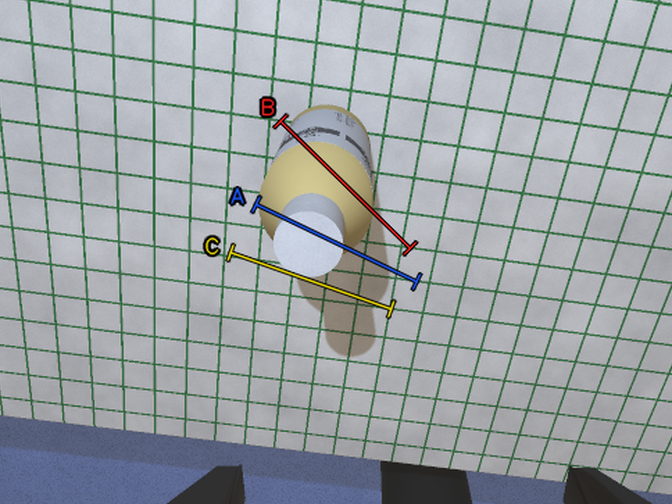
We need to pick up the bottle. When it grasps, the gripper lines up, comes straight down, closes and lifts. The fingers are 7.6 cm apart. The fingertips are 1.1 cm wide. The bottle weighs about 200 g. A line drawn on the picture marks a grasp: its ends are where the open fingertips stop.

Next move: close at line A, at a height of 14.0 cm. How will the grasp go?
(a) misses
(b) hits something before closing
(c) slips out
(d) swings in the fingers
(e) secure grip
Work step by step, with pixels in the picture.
Open fingertips: [256, 204] and [416, 281]
Way in: clear.
The fingers overlap it by 1.7 cm from their tips.
Width at the pads: 2.9 cm
Once gripped, the pads press on it head-on.
Weight: about 200 g
Center of mass: [320, 180], 0.1 cm horizontally from the middle of where it's gripped
The pads can hold that.
Answer: e
